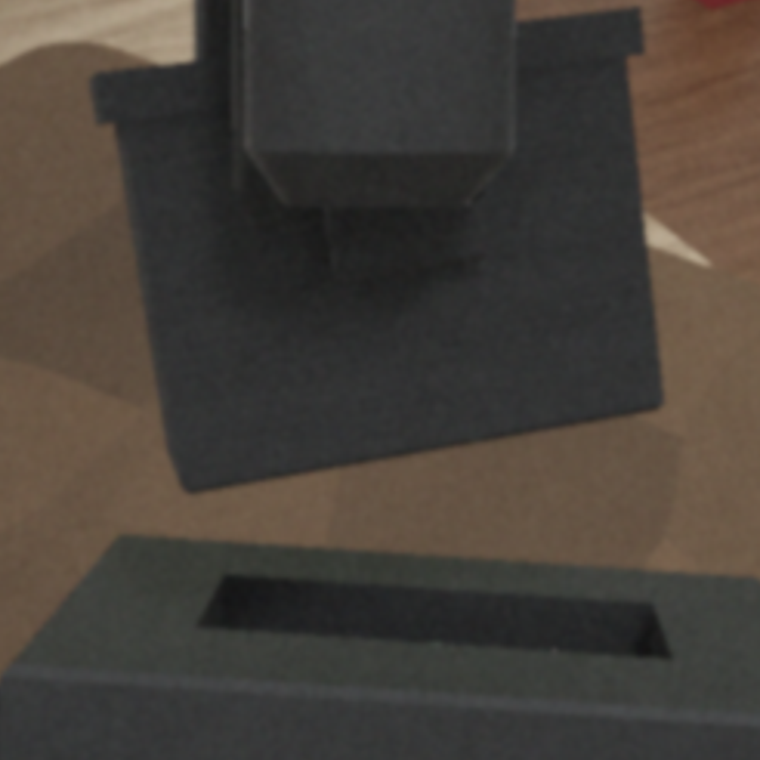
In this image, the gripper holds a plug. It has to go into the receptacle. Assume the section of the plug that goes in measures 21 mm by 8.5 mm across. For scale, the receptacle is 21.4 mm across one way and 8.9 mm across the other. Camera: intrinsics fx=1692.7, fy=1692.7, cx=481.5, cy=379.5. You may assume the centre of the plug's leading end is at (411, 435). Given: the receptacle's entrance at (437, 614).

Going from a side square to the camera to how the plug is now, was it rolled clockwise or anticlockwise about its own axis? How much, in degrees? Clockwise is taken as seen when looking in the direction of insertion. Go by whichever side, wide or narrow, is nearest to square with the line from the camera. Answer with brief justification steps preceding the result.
Across its leading end, its midline runs from (175, 477) to (632, 396)
Square to the camera, that would run from (176, 468) to (643, 403)
So it's rolled about 11° anticlockwise
Answer: anticlockwise, 11°
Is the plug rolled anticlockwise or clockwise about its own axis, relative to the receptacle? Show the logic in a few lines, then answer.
Across its leading end, its midline runs from (175, 477) to (632, 396)
Matched to the receptacle, that would run from (178, 464) to (645, 406)
So it's rolled about 14° anticlockwise
Answer: anticlockwise
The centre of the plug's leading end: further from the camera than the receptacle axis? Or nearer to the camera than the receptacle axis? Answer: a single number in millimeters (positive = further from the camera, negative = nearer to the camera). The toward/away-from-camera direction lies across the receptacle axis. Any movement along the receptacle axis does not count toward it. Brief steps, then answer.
Leading end at (411, 435), receptacle at (437, 614)
Gap along the axis ≈ 9.1 mm
Pushed straight in, it lands at (398, 632)
Its miss has a component of 20.0 px nearer to the camera
Scale that way ≈ 6.43 px/mm
Offset = 20.0 / 6.43 = 3.1 mm
Answer: -3.1
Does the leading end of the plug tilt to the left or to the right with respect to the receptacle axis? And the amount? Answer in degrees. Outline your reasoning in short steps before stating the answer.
Leading end at (411, 435)
10 mm back along its center line: (380, 212)
If it were straight, that would be at (426, 210)
The difference has a component of 45.3 px to the left
At about 22.98 px/mm, that's 45.3 / 22.98 = 2.0 mm
Its tail end leans asin(2.0 / 10) = 12° that way, so its leading end points to the right
Answer: right, 12°
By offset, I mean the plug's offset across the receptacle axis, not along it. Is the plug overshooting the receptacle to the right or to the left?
left
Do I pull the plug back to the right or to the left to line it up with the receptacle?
right
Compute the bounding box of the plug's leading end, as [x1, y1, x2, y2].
[168, 383, 665, 497]
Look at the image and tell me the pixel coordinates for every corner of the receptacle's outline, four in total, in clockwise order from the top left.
(224, 574), (652, 603), (673, 659), (195, 627)
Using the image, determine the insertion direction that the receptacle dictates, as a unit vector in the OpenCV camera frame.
[-0.07, 0.99, 0.15]
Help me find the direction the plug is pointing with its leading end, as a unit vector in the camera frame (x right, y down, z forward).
[0.13, 0.98, 0.17]
